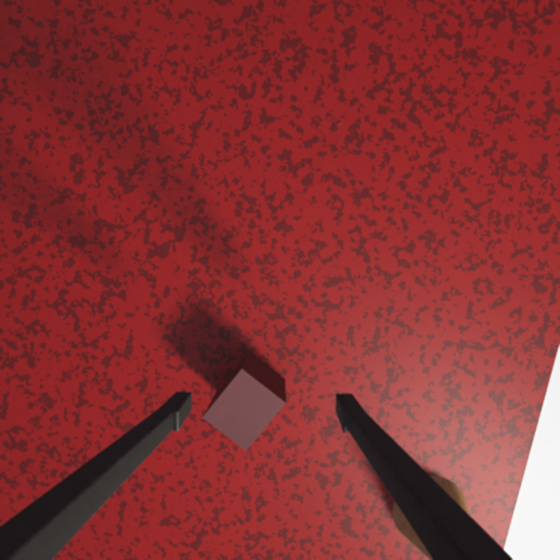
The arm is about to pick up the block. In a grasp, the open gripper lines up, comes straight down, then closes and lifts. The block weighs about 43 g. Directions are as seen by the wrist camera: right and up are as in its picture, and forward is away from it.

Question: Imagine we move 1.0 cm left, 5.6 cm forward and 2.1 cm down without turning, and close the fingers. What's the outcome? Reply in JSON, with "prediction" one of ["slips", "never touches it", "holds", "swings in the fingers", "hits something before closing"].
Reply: {"prediction": "holds"}

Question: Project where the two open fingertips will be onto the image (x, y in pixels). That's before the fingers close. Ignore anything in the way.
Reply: (202, 396) and (305, 397)

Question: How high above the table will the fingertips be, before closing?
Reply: 0.8 cm
